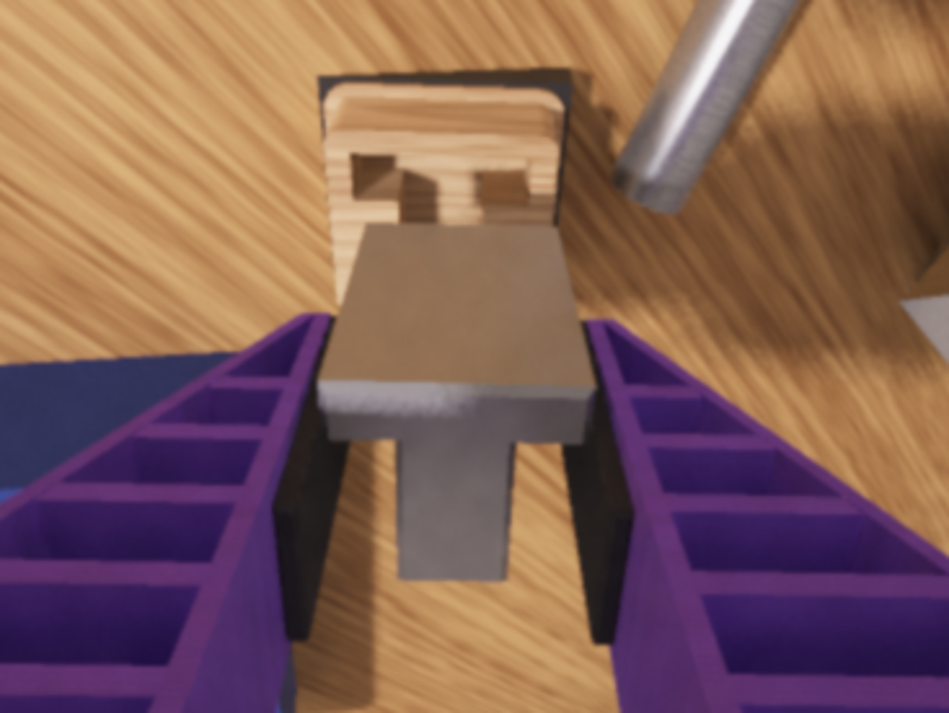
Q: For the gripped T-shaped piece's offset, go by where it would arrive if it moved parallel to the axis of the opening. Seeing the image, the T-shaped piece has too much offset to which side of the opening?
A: The right
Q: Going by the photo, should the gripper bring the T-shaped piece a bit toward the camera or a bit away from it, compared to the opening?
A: A bit toward the camera, 1.9 mm.
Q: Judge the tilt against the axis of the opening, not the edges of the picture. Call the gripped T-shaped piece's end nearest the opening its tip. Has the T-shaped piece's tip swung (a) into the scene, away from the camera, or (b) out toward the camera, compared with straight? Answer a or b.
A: a
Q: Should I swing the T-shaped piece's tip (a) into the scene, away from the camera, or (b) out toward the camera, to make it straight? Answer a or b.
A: b
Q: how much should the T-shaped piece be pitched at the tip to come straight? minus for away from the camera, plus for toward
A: +9°
